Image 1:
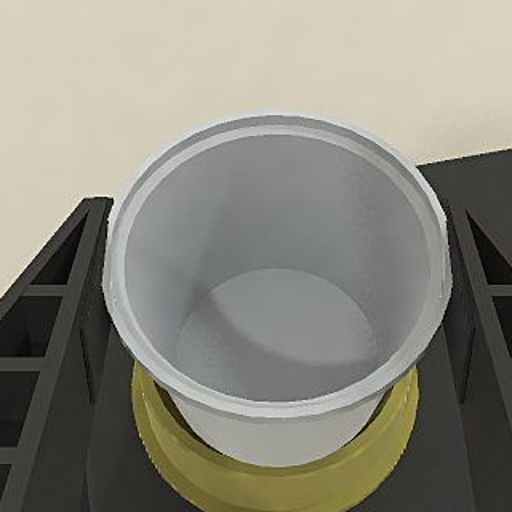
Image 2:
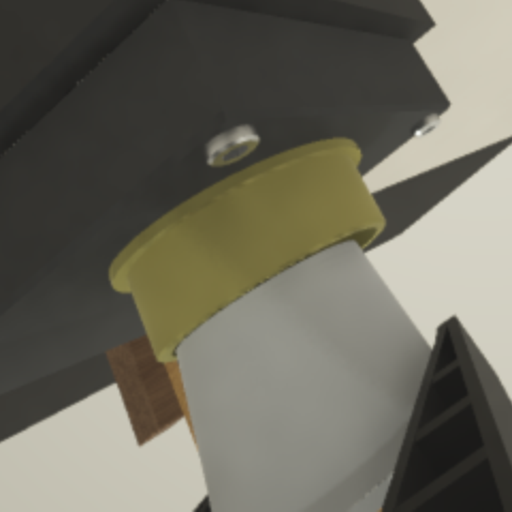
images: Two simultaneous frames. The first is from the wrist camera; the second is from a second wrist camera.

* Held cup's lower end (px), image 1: [277, 360]
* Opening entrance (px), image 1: [274, 340]
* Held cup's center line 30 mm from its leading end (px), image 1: [277, 252]
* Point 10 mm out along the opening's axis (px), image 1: [274, 308]
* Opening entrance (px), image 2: [283, 289]
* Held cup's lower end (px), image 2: [272, 294]
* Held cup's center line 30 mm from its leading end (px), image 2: [359, 483]
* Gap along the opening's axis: 0 mm
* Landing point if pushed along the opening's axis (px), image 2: [272, 293]
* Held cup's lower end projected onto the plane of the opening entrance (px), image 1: [277, 360]
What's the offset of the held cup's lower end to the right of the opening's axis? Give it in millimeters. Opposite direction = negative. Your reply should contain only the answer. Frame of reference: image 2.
-2
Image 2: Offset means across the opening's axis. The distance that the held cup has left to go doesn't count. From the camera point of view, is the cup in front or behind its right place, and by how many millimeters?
In front, 3 mm
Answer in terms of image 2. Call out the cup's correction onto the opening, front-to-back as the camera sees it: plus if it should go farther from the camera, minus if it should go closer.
+3 mm
